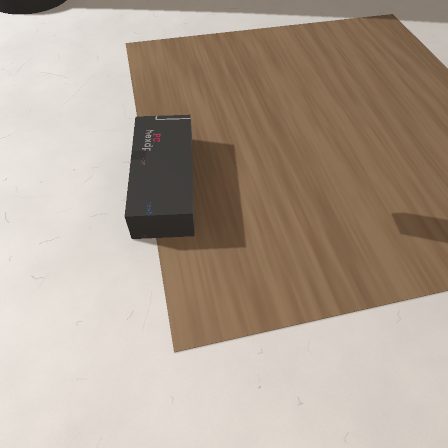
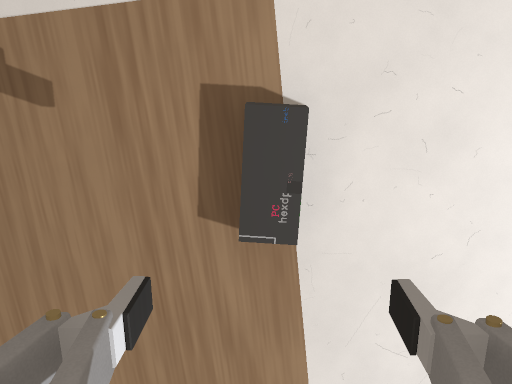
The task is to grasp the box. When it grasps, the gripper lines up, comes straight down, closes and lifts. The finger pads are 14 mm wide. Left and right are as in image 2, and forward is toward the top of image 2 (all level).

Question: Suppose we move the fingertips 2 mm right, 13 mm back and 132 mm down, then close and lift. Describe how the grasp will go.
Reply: It's held firmly, and lifts cleanly.

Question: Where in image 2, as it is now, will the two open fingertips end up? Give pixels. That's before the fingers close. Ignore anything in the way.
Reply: (207, 216) and (340, 216)

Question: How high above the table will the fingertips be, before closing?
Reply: 6 mm

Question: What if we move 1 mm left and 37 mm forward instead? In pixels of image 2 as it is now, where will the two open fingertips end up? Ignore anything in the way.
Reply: (143, 203) and (396, 204)

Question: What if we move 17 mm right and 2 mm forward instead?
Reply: (194, 287) and (434, 290)

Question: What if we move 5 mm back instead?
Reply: (152, 303) and (388, 307)

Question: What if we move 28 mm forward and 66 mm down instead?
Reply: (182, 183) and (359, 184)
